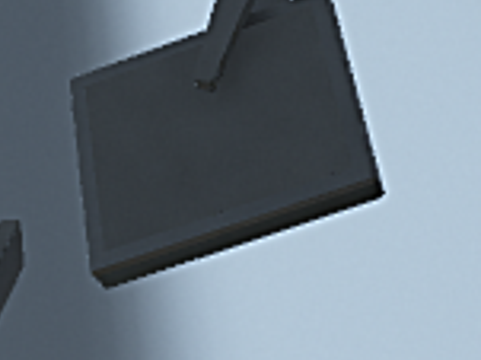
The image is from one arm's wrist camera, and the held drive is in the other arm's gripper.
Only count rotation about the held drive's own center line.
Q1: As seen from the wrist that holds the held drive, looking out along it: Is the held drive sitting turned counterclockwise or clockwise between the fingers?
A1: clockwise
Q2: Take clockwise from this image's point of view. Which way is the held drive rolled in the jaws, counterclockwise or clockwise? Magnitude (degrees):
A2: counterclockwise, 13°
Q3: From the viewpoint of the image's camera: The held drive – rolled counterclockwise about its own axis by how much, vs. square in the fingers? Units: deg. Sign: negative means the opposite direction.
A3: 13
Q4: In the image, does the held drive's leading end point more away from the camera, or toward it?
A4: toward
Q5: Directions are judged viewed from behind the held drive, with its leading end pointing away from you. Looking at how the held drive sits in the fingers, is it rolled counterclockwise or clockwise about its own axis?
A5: clockwise
